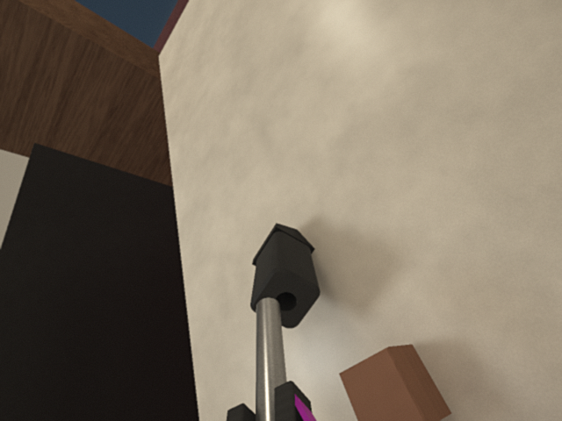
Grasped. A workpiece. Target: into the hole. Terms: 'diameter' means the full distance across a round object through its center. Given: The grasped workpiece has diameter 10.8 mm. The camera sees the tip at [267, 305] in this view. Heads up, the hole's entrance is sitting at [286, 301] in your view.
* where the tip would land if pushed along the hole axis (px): [268, 286]

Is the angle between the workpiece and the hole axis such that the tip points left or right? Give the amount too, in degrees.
3° left

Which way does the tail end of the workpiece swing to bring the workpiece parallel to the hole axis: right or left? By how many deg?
3° left

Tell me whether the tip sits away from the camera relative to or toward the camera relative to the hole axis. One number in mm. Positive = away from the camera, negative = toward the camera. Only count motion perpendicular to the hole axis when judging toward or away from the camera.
-9.3
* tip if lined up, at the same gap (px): [287, 322]
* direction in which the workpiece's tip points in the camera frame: [-0.07, -0.41, 0.91]
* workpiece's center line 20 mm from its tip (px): [269, 340]
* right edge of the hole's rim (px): [297, 301]
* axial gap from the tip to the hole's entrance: 16.8 mm
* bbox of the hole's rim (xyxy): [275, 292, 296, 311]
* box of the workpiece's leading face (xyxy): [258, 298, 277, 312]

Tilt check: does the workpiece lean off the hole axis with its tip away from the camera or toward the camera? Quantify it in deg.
7° toward

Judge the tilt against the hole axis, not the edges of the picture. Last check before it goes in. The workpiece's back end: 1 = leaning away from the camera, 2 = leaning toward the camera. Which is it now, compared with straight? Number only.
1
